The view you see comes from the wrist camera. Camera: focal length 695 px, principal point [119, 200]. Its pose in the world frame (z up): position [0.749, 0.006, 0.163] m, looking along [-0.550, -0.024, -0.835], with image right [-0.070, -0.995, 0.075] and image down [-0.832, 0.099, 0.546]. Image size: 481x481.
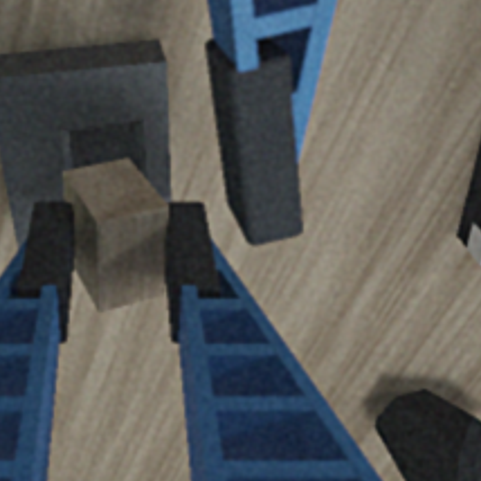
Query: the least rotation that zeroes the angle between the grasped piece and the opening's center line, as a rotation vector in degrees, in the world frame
[-18, 1, 0]
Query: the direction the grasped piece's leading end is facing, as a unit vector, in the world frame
[0.02, 0.31, -0.95]
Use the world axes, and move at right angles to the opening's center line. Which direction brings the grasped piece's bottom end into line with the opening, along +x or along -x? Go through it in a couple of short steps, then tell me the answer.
Move right ≈ 3.3 mm, along [0.00, -1.00, 0.00]
Move to the far side ≈ -2.1 mm, along [-1.00, 0.00, 0.00]
x: 3.3 × 0.0 + -2.1 × -1.0 = 2.1 mm
Answer: +x
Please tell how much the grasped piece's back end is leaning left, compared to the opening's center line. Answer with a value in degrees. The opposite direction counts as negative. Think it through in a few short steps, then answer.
Leading end at [96, 207]
20 mm back along its center line: [128, 254]
If it were straight, that would be at [100, 259]
The difference has a component of 28.5 px right
At about 4.64 px/mm, that's 28.5 / 4.64 = 6.1 mm
Its back end leans asin(6.1 / 20) = 18° that way, so its leading end points left
Answer: -18
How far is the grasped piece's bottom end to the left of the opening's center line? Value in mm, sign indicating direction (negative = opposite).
3.3
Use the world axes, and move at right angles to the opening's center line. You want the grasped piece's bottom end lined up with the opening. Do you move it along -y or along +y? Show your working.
Move right ≈ 3.3 mm, along [0.00, -1.00, 0.00]
Move to the far side ≈ -2.1 mm, along [-1.00, 0.00, 0.00]
y: 3.3 × -1.0 + -2.1 × 0.0 = -3.3 mm
Answer: -y
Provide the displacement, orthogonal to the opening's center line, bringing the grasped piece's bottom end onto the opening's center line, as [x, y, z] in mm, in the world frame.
[2.1, -3.3, 0.0]
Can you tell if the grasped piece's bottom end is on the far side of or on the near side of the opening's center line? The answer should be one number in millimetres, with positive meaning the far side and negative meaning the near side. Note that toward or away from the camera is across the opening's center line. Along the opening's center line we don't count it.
2.1
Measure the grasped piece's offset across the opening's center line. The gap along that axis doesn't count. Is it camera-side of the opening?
No.
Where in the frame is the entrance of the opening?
[106, 175]
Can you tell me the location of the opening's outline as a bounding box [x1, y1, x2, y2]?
[68, 128, 142, 219]
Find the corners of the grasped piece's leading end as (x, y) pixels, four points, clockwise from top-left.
[65, 172], [124, 159], [124, 239], [69, 252]
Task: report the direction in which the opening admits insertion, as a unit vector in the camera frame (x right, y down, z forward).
[-0.07, -0.55, 0.83]
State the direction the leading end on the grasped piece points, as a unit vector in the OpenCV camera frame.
[-0.38, -0.50, 0.78]
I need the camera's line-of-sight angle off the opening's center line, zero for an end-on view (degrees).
31°
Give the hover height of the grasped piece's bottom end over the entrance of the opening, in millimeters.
10.7 mm
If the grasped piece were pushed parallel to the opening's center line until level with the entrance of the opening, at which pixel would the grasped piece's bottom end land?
[94, 183]
